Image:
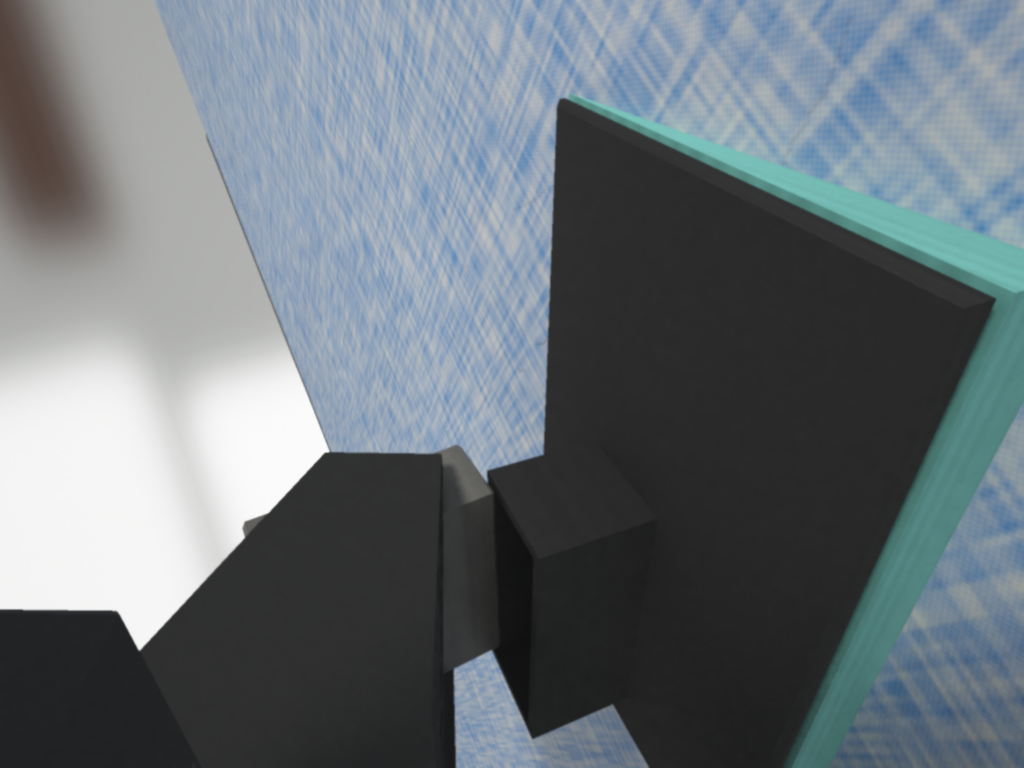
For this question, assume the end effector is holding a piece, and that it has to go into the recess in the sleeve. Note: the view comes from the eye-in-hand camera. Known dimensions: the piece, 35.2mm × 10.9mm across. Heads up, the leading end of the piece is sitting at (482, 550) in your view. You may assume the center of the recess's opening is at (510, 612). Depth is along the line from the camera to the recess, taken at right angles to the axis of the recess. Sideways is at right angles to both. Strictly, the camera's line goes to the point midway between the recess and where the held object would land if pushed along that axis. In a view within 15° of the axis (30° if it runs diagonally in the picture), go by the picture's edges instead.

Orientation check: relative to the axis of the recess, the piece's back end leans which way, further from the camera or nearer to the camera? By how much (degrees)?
Nearer, 1°
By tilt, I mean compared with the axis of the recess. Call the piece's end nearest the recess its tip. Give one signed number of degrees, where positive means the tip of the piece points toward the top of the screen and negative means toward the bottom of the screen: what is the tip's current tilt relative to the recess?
5
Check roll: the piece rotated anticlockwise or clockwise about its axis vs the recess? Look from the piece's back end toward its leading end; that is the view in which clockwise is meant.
Clockwise
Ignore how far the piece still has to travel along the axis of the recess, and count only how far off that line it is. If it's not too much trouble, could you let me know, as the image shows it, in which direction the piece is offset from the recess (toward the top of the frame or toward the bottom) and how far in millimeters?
Toward the top of the frame, 9.7 mm
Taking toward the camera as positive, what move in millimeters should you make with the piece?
1.0 mm
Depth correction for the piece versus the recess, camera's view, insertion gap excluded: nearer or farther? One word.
nearer
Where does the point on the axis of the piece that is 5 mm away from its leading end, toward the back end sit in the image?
(452, 563)
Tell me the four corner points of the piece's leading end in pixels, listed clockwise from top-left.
(462, 448), (493, 492), (500, 640), (473, 595)
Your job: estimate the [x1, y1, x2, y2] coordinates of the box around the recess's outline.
[491, 485, 533, 725]
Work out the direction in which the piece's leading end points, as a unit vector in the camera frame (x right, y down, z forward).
[0.88, -0.29, 0.38]
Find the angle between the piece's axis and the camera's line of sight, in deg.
75°
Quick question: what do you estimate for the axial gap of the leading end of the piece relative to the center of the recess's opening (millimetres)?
1.1 mm
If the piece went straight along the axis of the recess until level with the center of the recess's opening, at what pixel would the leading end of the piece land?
(489, 548)
